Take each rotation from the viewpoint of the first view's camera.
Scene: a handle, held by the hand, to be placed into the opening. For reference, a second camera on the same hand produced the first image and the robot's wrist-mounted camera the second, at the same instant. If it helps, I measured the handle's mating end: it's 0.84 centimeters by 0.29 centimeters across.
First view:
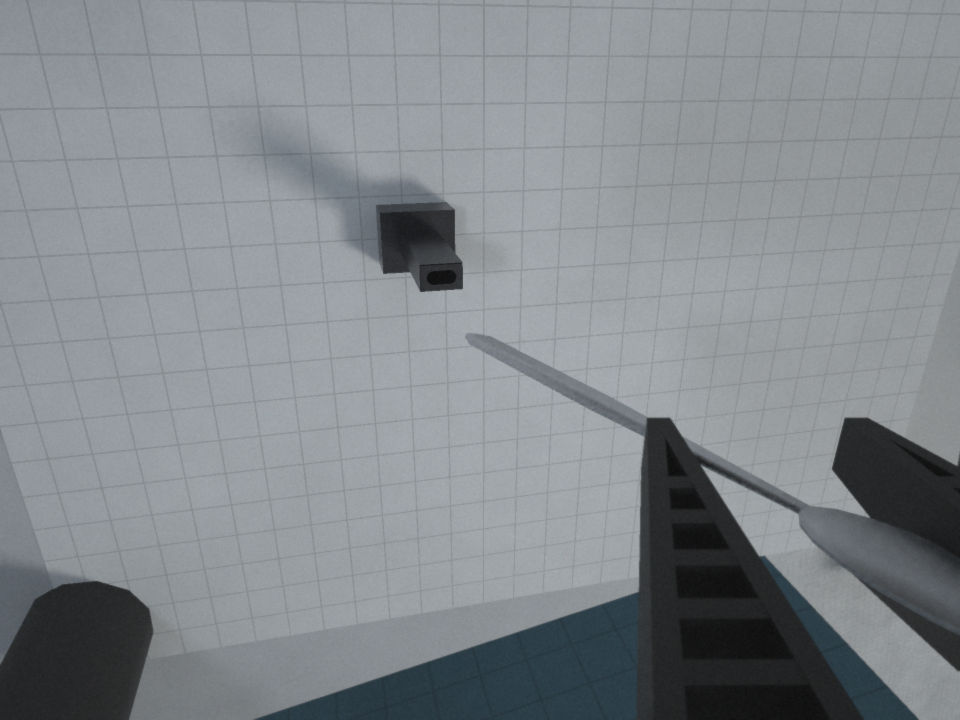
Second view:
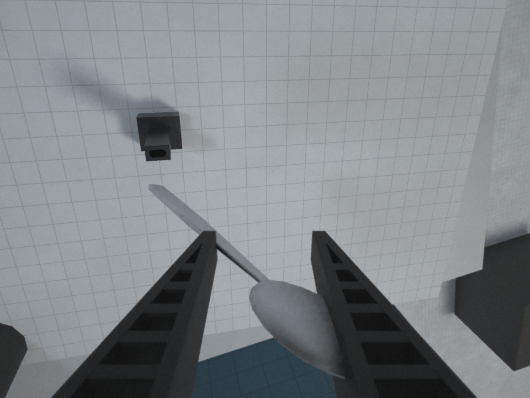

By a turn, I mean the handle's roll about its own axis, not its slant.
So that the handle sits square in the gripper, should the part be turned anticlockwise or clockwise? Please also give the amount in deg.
anticlockwise, 16 degrees
